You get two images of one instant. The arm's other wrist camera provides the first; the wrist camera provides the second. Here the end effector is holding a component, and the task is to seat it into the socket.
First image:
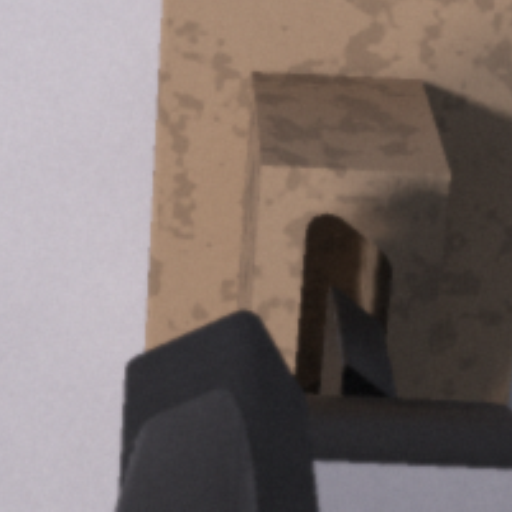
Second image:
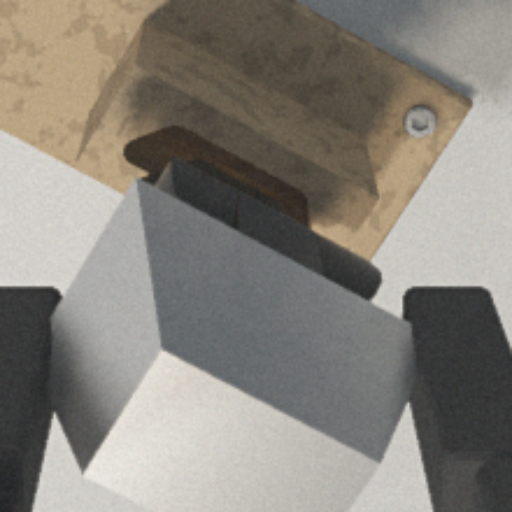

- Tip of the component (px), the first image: (339, 369)
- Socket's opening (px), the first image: (340, 355)
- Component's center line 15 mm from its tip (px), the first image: (356, 476)
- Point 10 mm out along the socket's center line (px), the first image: (350, 424)
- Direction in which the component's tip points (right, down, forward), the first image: [0.01, -0.31, 0.95]
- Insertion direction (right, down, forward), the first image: [0.01, -0.31, 0.95]
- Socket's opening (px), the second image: (227, 183)
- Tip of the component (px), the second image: (232, 189)
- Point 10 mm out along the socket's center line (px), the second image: (226, 218)
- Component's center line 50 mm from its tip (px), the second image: (231, 418)
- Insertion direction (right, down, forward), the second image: [0.00, -0.24, 0.97]
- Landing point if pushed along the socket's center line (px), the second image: (232, 186)
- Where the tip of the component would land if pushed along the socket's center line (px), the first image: (338, 364)
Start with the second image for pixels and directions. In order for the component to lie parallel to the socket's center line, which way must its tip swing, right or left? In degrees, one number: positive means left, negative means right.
0
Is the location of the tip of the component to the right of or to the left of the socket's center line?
Right
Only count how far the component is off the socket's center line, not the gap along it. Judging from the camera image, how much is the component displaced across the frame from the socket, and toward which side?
1 mm toward the right
